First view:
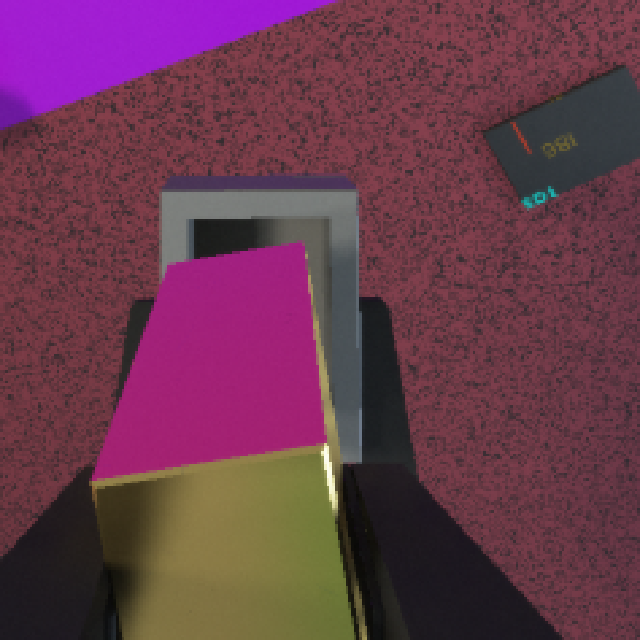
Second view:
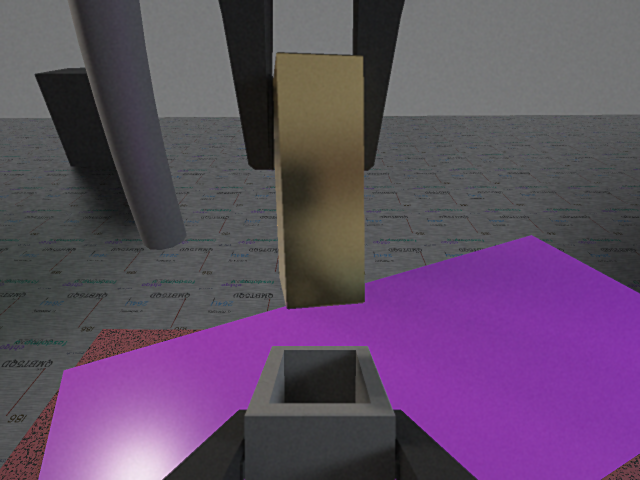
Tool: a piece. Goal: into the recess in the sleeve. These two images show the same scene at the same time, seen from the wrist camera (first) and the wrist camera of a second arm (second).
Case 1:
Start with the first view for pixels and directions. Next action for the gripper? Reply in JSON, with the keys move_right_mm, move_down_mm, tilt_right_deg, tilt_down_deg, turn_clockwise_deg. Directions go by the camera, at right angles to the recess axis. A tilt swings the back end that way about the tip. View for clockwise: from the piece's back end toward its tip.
{"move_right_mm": 1.2, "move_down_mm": 2.0, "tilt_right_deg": 1, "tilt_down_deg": -6, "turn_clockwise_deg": 10}
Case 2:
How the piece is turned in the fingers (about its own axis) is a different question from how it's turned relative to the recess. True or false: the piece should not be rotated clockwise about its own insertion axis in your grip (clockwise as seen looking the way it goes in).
False
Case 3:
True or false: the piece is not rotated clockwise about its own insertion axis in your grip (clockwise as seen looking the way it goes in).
True
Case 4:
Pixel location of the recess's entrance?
[260, 325]
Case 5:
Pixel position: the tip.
[254, 357]
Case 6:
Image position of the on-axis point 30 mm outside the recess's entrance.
[262, 375]
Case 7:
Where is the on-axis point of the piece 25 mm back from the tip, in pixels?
[251, 431]
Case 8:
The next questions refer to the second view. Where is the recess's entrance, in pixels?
[319, 372]
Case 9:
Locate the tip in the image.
[316, 289]
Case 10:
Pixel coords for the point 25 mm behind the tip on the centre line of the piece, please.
[314, 213]
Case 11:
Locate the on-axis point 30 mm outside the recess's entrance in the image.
[319, 281]
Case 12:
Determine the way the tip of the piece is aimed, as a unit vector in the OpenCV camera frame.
[0.03, 0.99, 0.14]
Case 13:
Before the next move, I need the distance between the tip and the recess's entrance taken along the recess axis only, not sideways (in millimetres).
26.9
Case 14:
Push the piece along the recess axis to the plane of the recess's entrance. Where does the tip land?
[316, 369]
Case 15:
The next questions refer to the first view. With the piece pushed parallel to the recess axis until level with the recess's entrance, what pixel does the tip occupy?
[254, 315]
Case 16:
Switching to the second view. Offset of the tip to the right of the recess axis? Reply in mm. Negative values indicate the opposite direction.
-1.1
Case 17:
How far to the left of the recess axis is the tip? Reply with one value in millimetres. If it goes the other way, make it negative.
1.1
